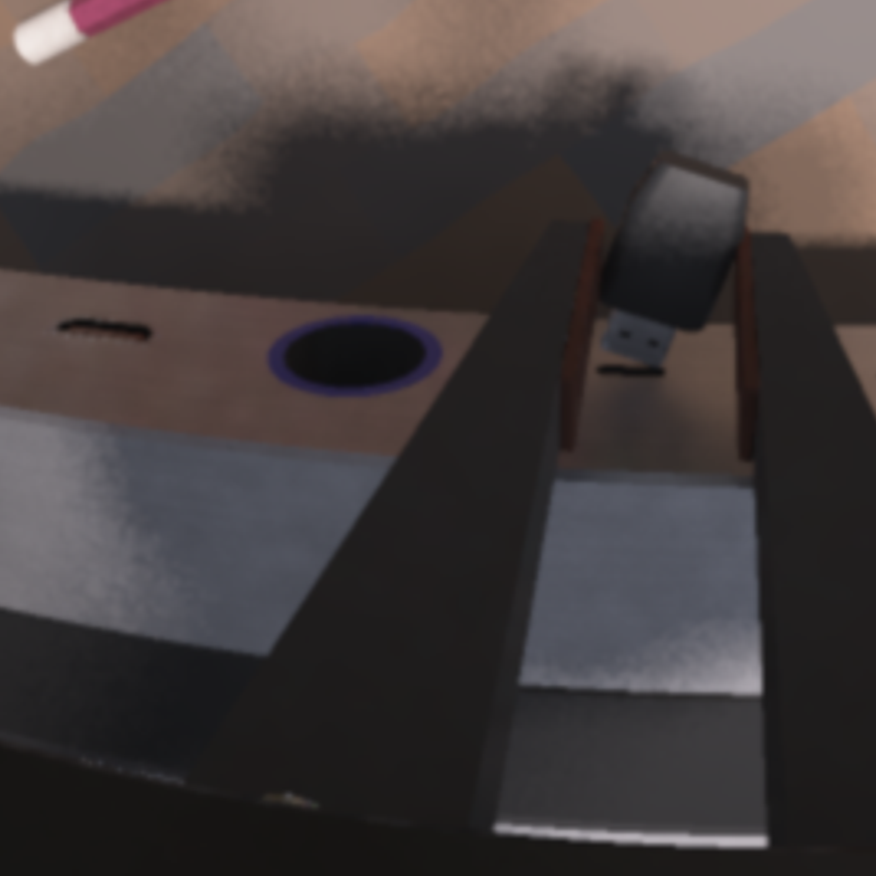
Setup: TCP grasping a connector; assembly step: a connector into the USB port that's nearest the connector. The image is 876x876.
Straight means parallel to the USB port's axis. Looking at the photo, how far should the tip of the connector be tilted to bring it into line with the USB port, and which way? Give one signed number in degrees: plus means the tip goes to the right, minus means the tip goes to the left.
18°

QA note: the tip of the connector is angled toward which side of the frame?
Left

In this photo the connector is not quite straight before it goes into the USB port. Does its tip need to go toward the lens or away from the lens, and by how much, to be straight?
Toward the lens, 5°

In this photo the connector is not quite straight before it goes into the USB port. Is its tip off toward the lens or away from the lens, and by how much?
Away from the lens, 5°

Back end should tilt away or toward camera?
away
